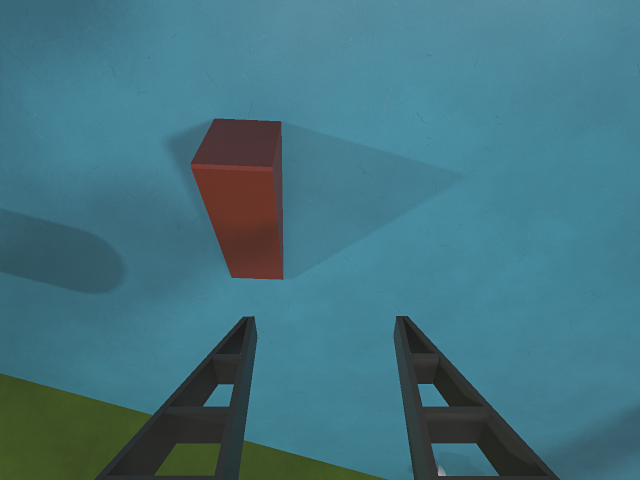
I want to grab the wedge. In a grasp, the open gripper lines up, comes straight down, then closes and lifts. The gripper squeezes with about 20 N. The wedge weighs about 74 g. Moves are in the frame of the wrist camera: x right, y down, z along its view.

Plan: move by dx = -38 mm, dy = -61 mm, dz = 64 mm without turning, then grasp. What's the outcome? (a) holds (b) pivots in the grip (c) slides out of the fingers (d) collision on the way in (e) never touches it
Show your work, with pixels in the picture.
Open fingertips: (193, 164) and (285, 163)
Their height above the table: 22 mm
Way in: clear.
The fingers overlap it by 22 mm from their tips.
Width at the pads: 32 mm
Once gripped, the pads press on it head-on.
Weight: about 74 g
Center of mass: (248, 200), 24 mm horizontally from the middle of where it's gripped
The pads can hold that.
Answer: a
